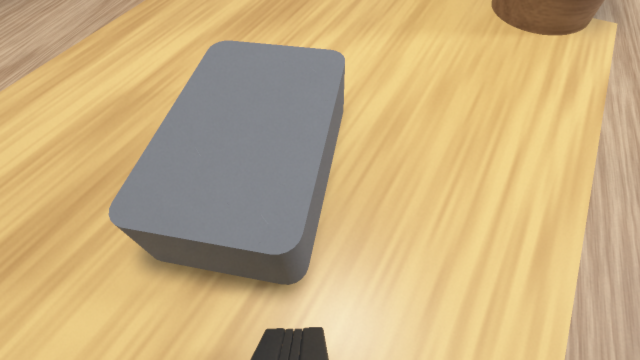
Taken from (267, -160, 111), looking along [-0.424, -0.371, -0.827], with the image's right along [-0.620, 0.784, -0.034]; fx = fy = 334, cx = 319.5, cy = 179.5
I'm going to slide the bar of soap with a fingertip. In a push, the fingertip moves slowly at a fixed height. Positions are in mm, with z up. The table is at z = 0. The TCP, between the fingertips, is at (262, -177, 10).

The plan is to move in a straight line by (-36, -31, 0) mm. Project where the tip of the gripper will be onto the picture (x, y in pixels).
(294, 198)

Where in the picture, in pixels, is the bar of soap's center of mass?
(252, 146)

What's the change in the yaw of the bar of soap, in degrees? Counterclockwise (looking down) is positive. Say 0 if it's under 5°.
8

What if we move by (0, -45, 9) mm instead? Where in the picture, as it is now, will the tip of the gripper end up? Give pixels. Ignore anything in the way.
(180, 240)
